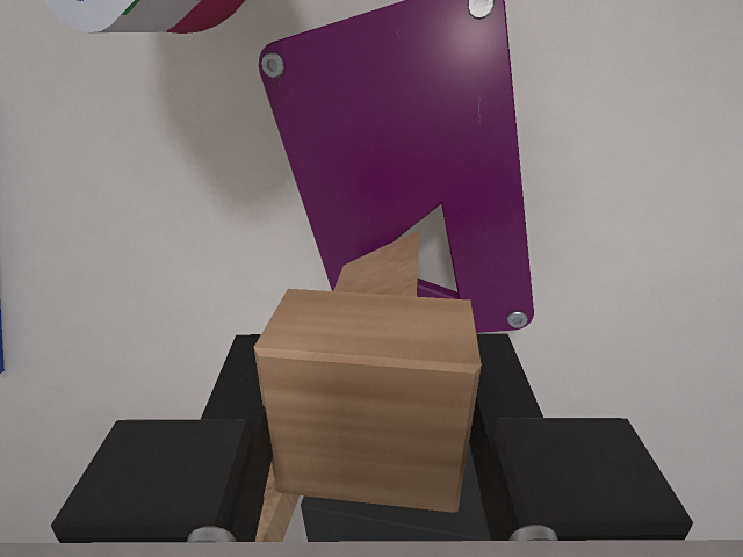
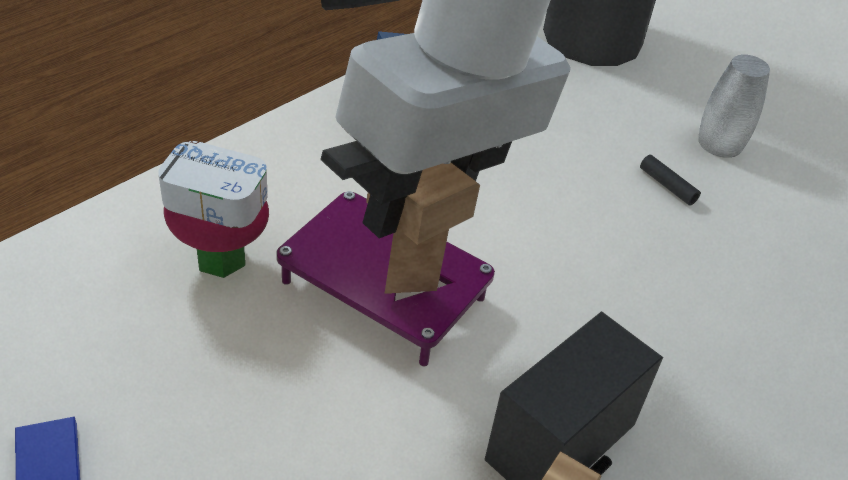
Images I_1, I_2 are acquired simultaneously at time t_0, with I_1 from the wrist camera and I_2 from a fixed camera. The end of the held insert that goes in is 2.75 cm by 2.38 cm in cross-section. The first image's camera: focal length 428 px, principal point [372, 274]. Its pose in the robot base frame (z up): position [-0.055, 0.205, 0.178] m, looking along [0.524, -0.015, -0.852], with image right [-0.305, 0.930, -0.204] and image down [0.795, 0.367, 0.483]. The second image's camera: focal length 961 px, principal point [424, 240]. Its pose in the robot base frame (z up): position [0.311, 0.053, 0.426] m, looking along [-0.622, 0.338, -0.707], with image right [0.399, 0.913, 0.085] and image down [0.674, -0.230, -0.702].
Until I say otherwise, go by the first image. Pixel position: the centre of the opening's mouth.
[420, 258]
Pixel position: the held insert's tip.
[392, 266]
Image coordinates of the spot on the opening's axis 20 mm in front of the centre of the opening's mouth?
[412, 290]
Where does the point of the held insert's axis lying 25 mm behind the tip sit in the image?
[385, 307]
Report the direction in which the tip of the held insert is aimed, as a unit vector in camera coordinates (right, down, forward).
[0.11, -0.47, 0.88]
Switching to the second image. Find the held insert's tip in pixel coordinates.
[407, 283]
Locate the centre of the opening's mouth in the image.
[416, 277]
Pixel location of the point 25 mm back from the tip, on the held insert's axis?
[413, 247]
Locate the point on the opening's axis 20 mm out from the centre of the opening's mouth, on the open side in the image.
[419, 251]
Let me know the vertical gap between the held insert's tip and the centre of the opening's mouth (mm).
3
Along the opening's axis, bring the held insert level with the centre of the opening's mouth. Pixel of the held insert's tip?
[407, 287]
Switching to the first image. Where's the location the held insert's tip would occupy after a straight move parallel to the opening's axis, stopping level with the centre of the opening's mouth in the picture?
[394, 261]
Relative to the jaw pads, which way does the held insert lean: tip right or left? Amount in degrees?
6.7 degrees right
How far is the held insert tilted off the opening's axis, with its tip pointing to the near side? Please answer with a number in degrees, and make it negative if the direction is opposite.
-2.7
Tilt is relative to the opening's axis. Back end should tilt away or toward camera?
away
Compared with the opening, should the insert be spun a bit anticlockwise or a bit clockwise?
anticlockwise
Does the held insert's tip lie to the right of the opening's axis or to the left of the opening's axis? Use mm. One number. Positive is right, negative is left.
-8
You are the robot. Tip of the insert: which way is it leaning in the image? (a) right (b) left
b
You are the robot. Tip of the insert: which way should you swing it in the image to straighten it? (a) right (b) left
a
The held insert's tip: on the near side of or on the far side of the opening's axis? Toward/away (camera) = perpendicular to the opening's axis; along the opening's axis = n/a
Far side
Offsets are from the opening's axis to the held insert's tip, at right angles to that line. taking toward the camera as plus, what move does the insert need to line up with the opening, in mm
+4 mm
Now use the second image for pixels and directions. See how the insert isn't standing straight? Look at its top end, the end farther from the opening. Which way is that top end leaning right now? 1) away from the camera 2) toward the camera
1
